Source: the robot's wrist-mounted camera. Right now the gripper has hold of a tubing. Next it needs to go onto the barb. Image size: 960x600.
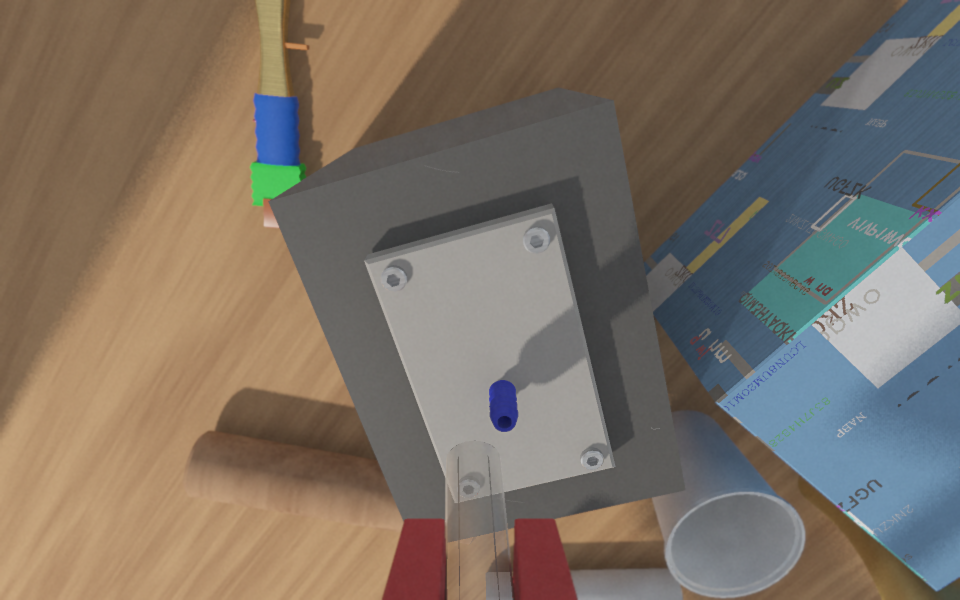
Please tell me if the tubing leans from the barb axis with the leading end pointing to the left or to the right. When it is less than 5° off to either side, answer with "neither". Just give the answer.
neither

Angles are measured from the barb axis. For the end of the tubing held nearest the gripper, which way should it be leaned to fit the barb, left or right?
left

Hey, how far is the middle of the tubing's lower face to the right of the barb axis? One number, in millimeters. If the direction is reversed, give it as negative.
-7.3

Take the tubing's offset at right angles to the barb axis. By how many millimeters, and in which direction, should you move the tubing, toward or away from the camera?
7.8 mm toward the camera

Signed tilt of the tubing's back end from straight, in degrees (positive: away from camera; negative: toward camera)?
+9°

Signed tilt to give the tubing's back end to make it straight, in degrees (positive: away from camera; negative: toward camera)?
-9°
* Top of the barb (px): [504, 422]
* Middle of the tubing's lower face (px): [473, 460]
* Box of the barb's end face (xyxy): [493, 412, 516, 432]
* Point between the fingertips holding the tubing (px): [479, 560]
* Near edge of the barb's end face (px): [504, 412]
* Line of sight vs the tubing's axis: 45°
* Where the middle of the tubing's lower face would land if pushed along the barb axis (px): [473, 451]
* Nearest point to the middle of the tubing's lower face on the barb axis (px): [505, 430]
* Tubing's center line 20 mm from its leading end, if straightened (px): [472, 523]
